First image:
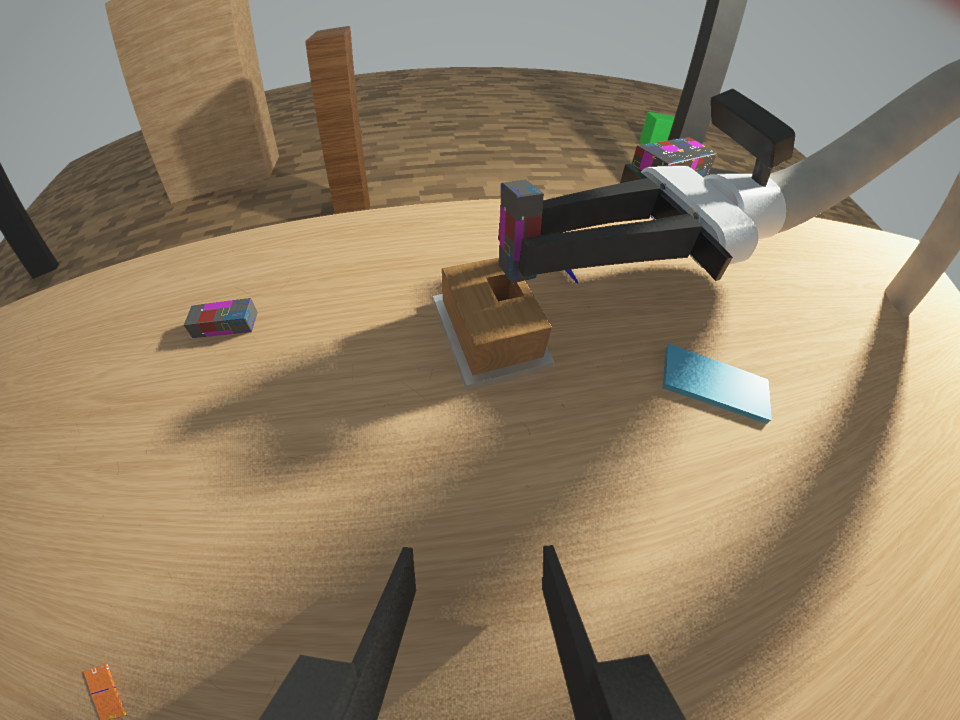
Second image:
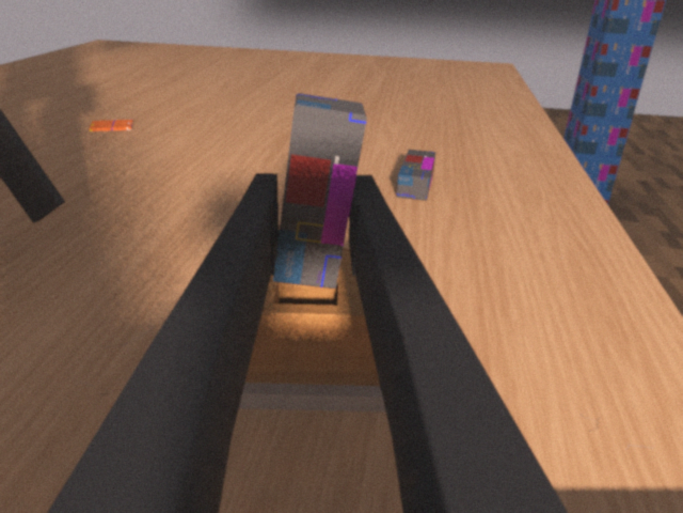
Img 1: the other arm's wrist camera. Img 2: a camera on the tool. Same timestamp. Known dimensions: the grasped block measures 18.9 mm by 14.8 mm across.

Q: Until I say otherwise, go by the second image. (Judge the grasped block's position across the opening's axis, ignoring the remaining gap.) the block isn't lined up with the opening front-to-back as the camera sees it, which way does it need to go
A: back, away from the camera
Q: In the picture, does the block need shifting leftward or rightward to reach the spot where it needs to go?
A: It needs shifting rightward.
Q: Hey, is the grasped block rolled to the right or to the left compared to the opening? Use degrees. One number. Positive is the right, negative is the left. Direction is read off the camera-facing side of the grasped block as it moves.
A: 2
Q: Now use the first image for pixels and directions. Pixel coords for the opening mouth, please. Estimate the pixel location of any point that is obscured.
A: [505, 286]
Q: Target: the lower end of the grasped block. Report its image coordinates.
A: [517, 272]
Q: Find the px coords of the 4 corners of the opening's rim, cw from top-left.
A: [485, 277], [511, 272], [524, 295], [498, 301]
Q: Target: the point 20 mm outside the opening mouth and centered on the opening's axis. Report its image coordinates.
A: [508, 260]
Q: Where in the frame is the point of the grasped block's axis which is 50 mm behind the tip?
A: [521, 193]
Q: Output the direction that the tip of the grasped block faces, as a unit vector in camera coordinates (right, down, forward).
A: [0.01, 0.67, 0.74]
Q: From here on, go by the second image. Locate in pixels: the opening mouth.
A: [306, 290]
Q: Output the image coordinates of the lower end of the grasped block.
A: [304, 274]
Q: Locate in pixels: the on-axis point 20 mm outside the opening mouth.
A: [307, 236]
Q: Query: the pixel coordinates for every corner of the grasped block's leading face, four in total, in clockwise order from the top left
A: [277, 260], [332, 266], [333, 288], [275, 282]
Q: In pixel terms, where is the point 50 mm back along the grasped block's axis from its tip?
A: [328, 116]
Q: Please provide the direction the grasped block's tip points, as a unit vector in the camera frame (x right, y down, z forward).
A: [-0.16, 0.87, 0.47]
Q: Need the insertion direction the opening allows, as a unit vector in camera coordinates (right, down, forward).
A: [-0.03, 0.88, 0.48]
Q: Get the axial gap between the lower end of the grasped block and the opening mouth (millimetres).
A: 10.1 mm
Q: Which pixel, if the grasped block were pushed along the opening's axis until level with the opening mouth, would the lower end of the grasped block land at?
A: [304, 301]
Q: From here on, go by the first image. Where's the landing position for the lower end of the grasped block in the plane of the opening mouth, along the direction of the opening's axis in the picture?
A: [515, 285]
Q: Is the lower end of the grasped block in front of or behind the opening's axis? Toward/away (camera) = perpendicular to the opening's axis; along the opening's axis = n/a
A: behind
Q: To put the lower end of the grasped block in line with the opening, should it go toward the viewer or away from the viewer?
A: toward
